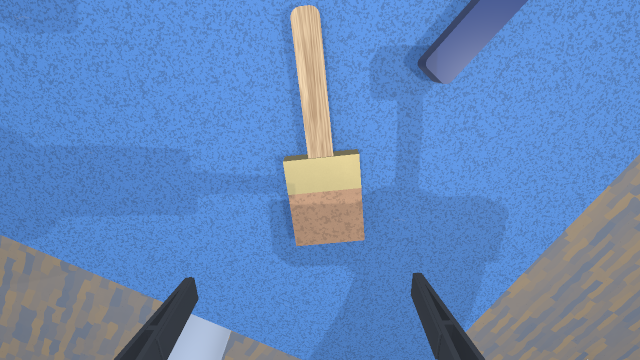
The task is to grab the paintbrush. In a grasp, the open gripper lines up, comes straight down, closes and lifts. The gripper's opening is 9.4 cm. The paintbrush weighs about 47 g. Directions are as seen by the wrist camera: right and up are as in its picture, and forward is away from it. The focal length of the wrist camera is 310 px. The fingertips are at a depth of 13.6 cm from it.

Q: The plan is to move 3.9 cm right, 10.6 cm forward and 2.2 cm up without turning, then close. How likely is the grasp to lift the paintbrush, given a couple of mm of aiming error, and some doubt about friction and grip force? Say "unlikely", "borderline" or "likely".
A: unlikely

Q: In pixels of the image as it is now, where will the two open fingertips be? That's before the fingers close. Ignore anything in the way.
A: (300, 212) and (420, 209)

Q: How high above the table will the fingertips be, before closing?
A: 0.5 cm

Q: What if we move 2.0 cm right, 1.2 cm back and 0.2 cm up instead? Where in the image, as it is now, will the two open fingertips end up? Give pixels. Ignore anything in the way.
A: (234, 293) and (471, 288)

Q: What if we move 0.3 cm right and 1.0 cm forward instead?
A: (211, 280) and (411, 276)

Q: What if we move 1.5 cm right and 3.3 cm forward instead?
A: (248, 267) and (421, 263)

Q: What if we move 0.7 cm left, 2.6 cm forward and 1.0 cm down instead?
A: (203, 289) and (384, 286)
